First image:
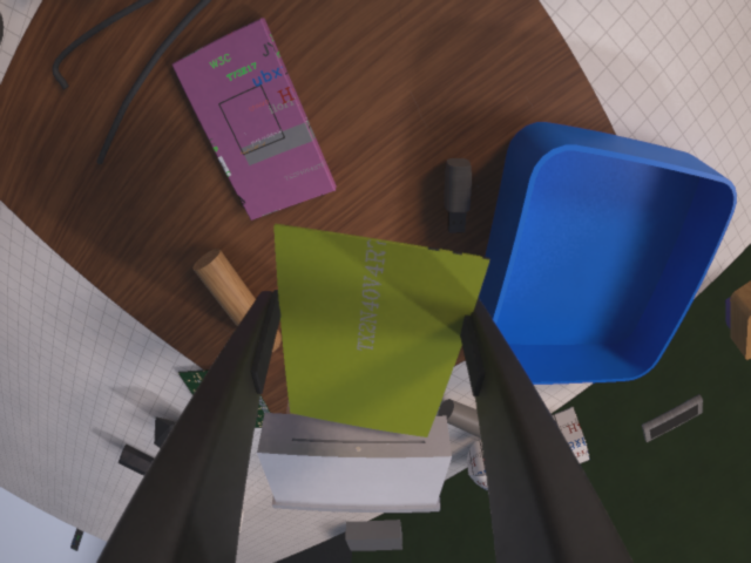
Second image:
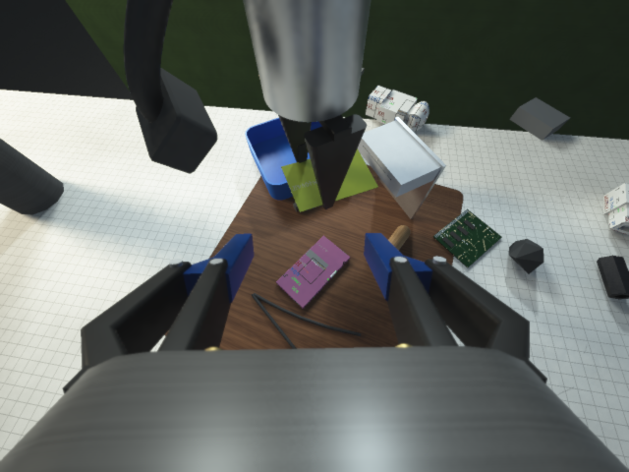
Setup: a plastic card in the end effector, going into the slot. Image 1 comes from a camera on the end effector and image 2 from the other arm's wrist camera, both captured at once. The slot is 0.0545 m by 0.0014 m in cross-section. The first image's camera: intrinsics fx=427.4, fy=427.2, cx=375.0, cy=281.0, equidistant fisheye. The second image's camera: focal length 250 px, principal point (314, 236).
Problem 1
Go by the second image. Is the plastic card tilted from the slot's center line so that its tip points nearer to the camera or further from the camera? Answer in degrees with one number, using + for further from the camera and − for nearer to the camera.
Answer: 1
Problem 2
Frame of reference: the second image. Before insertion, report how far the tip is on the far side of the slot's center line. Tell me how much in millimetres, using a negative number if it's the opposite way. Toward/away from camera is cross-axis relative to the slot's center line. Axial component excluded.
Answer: 0.0
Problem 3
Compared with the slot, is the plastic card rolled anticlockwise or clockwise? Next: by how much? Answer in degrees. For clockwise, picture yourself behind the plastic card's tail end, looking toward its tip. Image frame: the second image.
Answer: 8° clockwise
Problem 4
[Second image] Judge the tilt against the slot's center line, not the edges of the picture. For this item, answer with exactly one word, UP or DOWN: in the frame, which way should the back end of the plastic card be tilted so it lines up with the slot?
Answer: DOWN
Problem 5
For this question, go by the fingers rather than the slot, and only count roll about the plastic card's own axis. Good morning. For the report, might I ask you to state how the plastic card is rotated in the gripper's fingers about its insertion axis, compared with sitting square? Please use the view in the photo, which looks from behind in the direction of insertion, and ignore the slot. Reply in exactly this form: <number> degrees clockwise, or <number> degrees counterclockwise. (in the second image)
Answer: 9 degrees clockwise
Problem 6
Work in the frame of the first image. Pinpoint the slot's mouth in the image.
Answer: (358, 441)
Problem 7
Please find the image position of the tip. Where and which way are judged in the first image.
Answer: (358, 425)
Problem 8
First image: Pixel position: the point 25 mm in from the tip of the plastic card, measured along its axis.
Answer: (362, 388)
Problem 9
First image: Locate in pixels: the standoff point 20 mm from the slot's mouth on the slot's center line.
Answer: (357, 413)
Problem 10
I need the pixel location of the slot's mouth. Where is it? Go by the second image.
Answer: (376, 162)
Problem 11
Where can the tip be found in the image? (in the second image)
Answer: (366, 166)
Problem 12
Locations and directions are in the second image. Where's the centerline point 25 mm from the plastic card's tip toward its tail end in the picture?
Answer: (345, 172)
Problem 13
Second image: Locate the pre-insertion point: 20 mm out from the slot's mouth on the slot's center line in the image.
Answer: (360, 169)
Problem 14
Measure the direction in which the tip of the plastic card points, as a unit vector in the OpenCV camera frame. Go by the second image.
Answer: [0.92, -0.32, 0.22]
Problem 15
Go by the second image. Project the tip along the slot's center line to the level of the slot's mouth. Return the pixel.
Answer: (376, 162)
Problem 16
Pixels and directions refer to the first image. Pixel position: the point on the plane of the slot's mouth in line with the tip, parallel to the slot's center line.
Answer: (358, 442)
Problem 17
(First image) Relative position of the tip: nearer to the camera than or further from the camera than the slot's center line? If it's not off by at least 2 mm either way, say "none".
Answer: none
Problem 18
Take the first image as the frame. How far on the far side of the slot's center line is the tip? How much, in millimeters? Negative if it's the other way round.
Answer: -0.1
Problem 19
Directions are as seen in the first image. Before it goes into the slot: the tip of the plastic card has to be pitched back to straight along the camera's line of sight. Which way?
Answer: Toward the lens
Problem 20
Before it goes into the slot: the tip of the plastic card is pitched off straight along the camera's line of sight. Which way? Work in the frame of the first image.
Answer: Away from the lens
